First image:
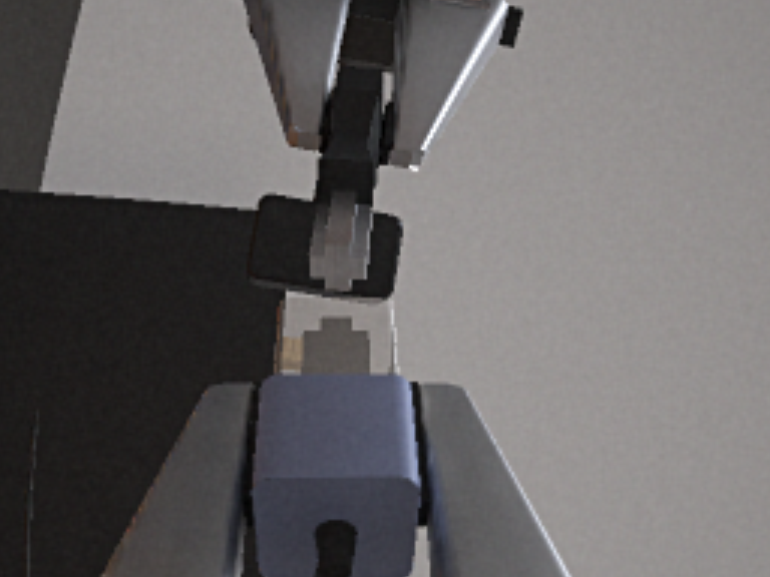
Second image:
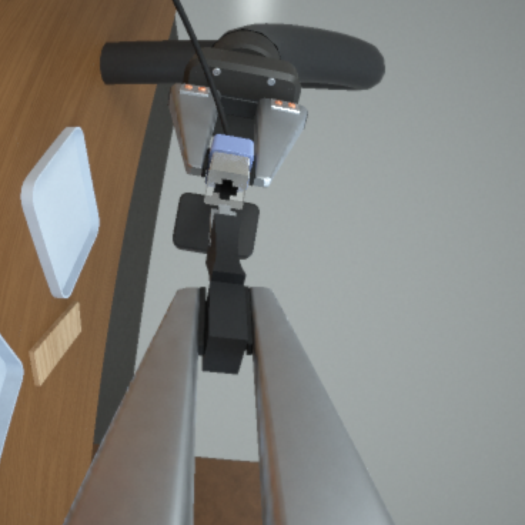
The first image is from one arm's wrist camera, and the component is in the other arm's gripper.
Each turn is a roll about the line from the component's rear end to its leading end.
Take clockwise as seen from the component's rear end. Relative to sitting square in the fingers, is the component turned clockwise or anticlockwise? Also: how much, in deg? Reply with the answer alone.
clockwise, 10°

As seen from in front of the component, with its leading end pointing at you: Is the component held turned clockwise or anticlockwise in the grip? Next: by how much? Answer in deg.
anticlockwise, 10°
